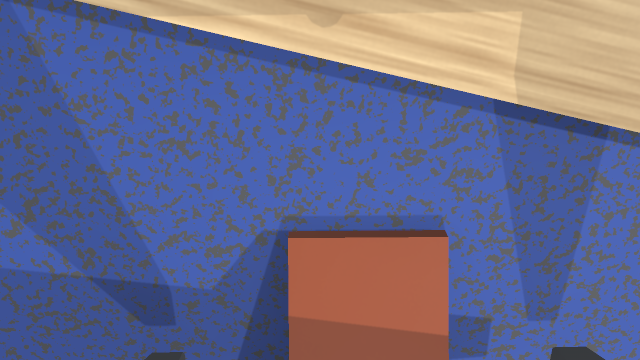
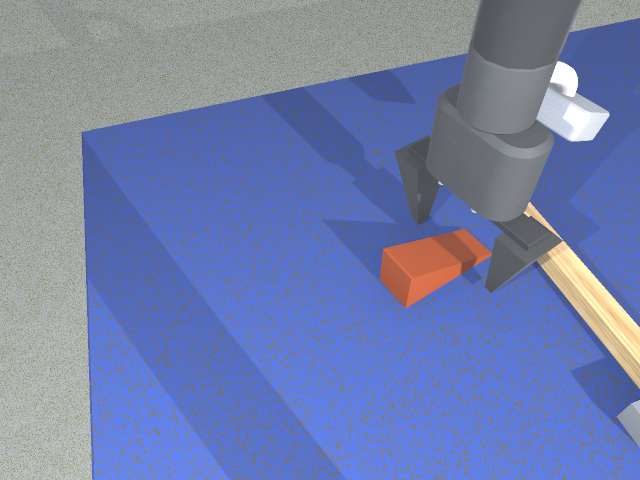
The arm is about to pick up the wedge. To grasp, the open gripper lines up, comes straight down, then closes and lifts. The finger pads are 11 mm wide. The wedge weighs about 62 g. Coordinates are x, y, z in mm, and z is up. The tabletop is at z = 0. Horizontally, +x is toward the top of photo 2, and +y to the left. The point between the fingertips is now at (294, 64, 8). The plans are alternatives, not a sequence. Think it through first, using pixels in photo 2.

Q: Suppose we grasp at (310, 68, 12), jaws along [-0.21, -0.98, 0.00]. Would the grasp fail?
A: Open fingertips: (399, 228) and (495, 242)
Their height above the table: 12 mm
Way in: clear.
The fingers overlap it by 5 mm from their tips.
They meet a corner or a slope.
That's too steep for friction to hold.
Answer: Yes

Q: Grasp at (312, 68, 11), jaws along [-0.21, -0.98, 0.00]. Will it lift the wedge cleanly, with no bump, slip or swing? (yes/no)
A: Open fingertips: (399, 227) and (494, 240)
Their height above the table: 11 mm
Way in: clear.
The fingers overlap it by 3 mm from their tips.
They meet a corner or a slope.
That's too steep for friction to hold.
Answer: no

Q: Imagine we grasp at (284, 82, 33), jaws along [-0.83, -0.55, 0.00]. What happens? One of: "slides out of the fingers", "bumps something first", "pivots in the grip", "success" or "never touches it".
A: Open fingertips: (405, 211) and (475, 276)
Their height above the table: 33 mm
Way in: clear.
Between the pads: nothing. They close 8 mm short of it.
Answer: never touches it
